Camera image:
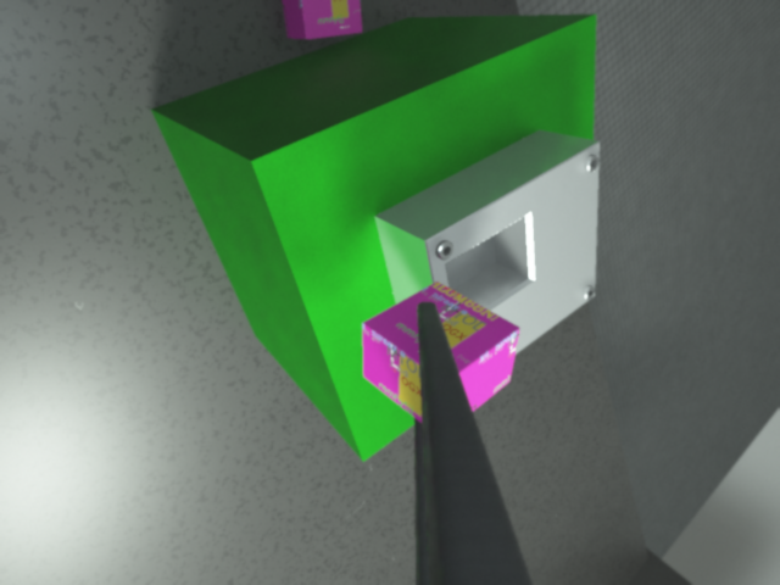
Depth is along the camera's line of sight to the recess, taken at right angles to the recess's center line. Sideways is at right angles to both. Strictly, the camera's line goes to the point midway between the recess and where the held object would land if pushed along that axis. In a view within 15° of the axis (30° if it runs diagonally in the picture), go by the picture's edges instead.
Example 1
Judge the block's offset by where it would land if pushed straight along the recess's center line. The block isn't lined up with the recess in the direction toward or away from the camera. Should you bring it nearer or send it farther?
Farther
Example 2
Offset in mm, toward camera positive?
28.3 mm
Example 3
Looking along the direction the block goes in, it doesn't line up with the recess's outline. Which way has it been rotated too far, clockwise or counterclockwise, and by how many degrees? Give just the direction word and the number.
clockwise 10
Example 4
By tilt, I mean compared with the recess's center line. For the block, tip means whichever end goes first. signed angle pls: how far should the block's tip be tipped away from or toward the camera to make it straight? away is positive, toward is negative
+10°
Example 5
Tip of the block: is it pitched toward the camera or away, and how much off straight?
Toward, 10°
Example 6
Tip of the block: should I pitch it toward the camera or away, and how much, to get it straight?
Away, 10°
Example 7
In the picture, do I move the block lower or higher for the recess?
Move it higher in the picture.
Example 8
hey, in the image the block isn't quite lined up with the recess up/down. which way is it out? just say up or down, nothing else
down
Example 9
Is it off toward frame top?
No
